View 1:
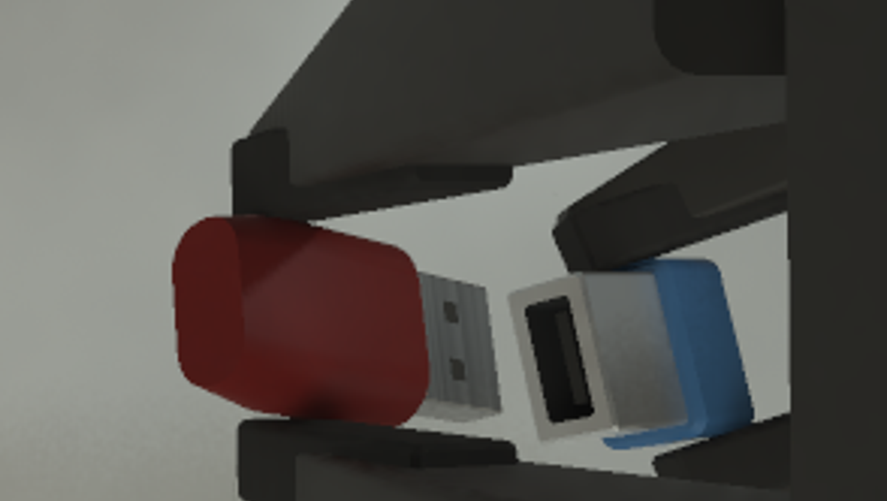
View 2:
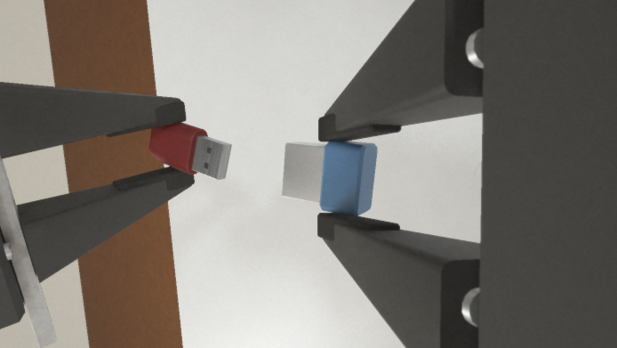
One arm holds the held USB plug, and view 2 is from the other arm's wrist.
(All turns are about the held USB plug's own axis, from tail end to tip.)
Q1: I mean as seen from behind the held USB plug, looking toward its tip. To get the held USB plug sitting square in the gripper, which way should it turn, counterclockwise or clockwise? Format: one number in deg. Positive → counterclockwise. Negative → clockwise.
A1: -14
